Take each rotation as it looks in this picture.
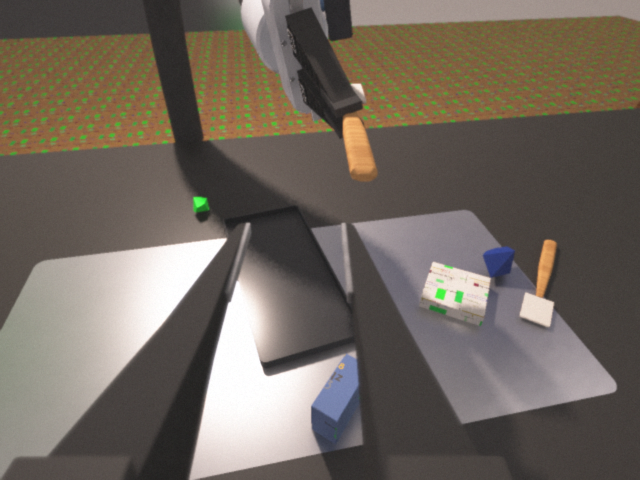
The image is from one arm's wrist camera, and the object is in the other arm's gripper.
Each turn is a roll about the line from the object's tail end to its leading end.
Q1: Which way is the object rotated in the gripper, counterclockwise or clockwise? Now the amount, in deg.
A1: clockwise, 11 degrees
